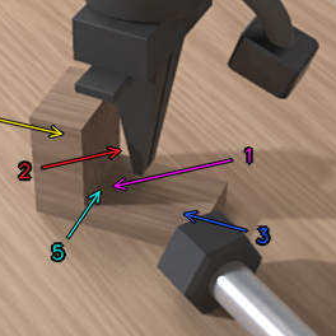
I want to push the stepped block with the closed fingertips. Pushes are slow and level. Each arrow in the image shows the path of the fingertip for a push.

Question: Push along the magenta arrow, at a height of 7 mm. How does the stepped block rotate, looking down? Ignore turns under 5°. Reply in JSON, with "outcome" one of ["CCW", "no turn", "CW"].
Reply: {"outcome": "CW"}
